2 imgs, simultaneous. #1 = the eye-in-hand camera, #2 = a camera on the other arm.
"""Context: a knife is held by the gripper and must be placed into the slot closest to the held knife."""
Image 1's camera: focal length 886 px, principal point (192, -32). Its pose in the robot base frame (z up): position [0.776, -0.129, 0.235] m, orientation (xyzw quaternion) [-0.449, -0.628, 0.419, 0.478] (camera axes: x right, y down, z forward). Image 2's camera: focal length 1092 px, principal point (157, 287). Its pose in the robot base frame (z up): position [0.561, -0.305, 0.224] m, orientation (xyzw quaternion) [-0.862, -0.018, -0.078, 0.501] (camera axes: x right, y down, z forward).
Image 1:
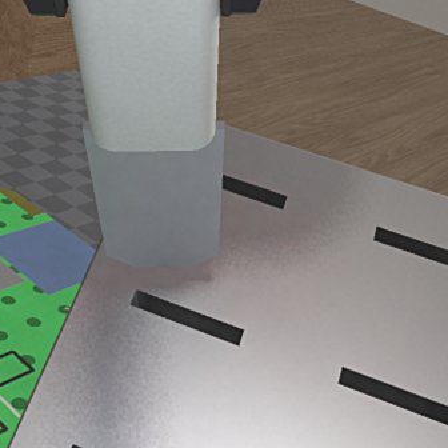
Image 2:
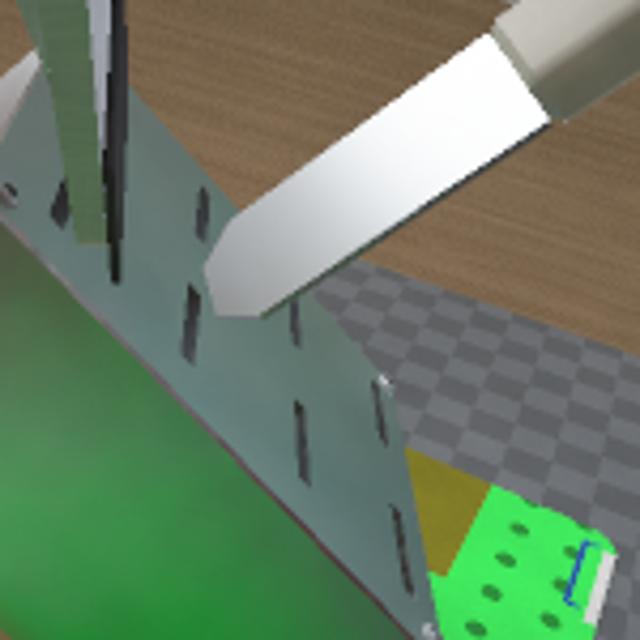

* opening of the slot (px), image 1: (186, 317)
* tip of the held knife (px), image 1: (163, 265)
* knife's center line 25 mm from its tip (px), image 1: (160, 218)
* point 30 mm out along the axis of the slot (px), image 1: (185, 267)
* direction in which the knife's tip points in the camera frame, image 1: [0.00, 0.64, 0.77]
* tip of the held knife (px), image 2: (211, 293)
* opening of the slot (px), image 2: (191, 322)
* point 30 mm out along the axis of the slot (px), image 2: (320, 233)
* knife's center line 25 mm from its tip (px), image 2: (325, 212)
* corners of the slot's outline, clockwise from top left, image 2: (188, 282), (201, 295), (194, 367), (180, 353)
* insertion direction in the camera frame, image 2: [-0.76, 0.54, 0.37]
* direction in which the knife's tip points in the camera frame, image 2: [-0.76, 0.54, 0.37]
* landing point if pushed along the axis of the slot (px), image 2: (168, 322)
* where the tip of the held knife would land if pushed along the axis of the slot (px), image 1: (164, 281)

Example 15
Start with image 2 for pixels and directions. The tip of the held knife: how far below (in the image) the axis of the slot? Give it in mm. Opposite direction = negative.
-2

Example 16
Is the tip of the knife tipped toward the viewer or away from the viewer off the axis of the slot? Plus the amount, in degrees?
0 degrees

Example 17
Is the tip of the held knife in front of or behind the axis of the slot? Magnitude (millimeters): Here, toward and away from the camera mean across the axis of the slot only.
in front, 9 mm

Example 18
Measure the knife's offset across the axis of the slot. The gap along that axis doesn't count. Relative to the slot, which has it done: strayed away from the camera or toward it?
toward

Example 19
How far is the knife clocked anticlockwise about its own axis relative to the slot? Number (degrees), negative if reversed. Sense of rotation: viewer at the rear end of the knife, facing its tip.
21
